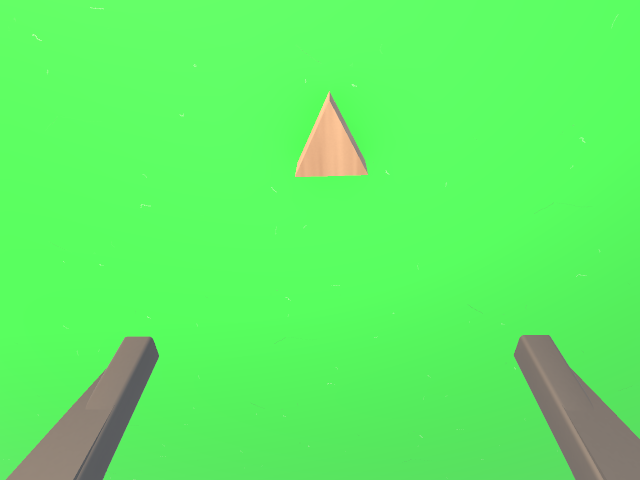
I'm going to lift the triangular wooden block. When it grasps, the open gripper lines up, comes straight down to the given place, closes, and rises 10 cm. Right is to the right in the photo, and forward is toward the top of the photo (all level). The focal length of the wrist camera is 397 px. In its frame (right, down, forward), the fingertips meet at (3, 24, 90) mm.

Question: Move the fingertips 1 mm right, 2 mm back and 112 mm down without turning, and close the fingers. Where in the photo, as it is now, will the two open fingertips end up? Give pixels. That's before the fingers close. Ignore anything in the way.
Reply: (246, 167) and (420, 164)

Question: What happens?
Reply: It's held firmly, and lifts cleanly.
